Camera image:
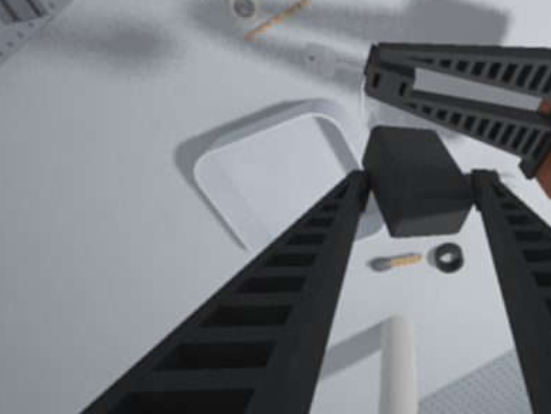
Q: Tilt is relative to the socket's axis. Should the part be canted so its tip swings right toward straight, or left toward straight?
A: Right
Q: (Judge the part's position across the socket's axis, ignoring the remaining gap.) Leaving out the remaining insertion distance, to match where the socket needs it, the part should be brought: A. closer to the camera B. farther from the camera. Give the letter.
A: A
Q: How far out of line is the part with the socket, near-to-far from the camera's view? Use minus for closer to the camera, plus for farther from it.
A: +1.7 mm
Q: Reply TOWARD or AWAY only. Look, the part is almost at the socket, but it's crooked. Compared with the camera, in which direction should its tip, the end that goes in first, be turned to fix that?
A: AWAY
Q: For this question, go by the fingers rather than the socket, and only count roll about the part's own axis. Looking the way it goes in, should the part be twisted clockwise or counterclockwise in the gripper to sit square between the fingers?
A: It should be twisted counterclockwise in the gripper.
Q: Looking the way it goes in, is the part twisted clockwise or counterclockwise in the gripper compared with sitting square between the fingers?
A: It's twisted clockwise in the gripper.
